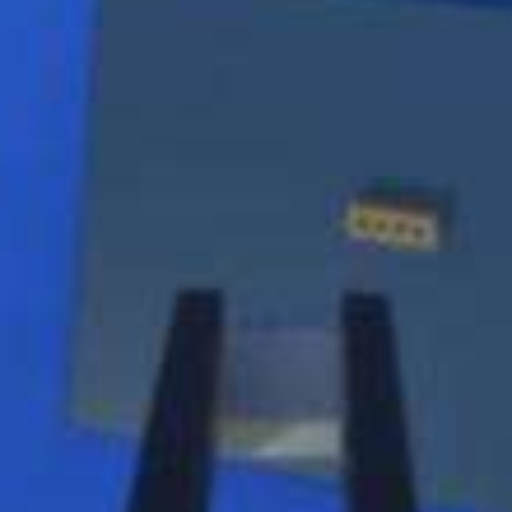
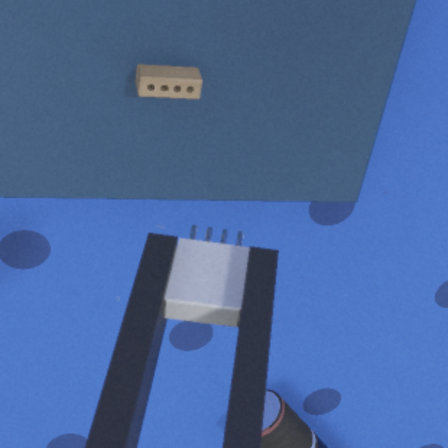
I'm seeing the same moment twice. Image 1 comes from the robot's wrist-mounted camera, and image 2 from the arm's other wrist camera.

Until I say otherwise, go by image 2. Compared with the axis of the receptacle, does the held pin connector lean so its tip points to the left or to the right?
right
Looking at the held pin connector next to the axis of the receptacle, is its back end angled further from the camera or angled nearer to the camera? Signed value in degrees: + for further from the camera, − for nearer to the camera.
-13
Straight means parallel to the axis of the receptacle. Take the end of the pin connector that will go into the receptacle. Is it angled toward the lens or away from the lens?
Away from the lens
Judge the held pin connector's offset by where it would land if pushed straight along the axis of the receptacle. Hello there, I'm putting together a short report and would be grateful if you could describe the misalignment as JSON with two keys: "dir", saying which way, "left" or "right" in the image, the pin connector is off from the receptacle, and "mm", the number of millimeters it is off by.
{"dir": "right", "mm": 1}
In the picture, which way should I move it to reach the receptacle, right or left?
left
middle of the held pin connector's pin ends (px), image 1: (283, 318)
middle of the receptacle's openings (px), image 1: (389, 227)
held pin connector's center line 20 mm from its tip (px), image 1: (279, 415)
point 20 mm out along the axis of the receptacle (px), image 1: (351, 264)
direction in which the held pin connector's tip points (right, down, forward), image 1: [0.01, -0.16, 0.99]
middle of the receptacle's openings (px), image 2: (170, 89)
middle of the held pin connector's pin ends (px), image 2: (217, 230)
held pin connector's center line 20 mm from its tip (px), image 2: (204, 298)
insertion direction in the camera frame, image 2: [-0.25, -0.68, 0.69]
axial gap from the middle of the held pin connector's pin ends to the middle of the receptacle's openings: 43 mm
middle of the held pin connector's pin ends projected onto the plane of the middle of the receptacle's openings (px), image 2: (176, 89)
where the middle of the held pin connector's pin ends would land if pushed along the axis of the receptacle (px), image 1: (381, 225)
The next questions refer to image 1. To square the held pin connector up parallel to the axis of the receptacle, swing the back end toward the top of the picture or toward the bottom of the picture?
up
